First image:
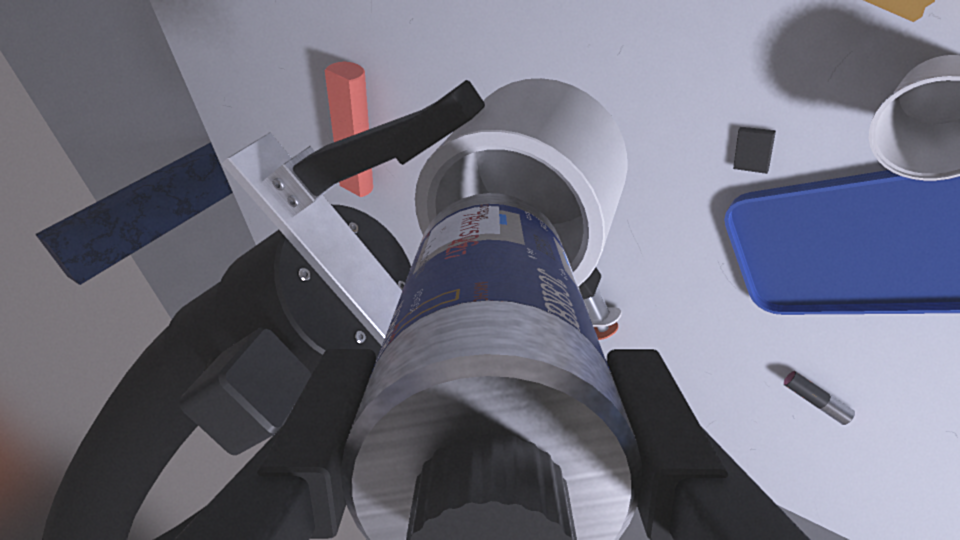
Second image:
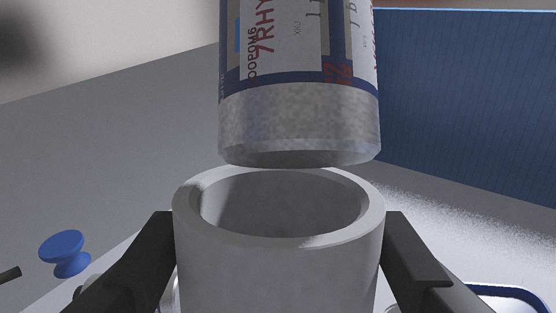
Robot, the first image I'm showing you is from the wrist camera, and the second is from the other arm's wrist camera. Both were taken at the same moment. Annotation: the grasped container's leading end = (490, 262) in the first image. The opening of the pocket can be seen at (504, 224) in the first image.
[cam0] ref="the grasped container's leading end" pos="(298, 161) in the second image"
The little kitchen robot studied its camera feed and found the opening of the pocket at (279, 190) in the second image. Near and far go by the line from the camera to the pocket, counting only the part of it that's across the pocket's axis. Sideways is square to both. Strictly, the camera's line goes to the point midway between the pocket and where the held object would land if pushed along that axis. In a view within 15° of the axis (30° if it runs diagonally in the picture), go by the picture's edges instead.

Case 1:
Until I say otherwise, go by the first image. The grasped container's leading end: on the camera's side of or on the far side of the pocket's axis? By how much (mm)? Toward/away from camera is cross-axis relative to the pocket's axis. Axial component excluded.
6.5 mm to the far side

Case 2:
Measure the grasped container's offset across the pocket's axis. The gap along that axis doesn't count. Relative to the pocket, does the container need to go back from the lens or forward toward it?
Forward toward the lens, 6.5 mm.

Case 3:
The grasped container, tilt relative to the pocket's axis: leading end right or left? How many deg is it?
10 deg left

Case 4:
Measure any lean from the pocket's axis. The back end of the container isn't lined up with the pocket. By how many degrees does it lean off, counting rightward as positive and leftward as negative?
+10°

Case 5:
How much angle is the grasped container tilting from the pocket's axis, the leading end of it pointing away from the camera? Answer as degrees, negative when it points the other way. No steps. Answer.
24

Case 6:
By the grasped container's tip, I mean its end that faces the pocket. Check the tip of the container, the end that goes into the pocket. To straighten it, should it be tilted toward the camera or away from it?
Toward the camera
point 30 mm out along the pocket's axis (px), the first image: (468, 284)
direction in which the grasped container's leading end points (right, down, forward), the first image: [0.02, -0.36, 0.93]
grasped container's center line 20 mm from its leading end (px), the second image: (296, 89)
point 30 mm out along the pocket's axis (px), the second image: (281, 85)
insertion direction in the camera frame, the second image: [-0.02, 0.96, 0.29]
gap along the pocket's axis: 10.6 mm
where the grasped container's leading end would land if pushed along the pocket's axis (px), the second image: (296, 198)
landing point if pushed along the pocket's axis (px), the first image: (501, 242)

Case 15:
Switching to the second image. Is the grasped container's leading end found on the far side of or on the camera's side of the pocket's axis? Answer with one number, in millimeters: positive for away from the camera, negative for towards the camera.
-4.5

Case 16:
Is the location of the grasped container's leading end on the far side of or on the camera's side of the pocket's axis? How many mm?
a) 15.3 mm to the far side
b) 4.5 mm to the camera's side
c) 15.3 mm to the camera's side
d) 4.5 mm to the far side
b

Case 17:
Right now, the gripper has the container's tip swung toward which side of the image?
Right

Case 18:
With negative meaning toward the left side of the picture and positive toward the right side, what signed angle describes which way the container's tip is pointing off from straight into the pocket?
+3°
